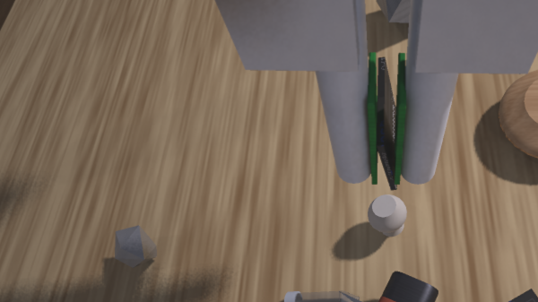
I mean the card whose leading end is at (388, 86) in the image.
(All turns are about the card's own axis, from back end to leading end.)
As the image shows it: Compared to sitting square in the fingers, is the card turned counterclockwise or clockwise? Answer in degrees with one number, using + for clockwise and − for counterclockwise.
-10

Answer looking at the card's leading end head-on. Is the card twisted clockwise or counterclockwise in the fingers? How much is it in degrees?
Clockwise, 10°

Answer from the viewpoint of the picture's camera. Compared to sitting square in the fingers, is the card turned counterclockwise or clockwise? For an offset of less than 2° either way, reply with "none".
Counterclockwise

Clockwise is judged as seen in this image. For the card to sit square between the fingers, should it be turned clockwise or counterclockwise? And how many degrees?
Clockwise, 10°
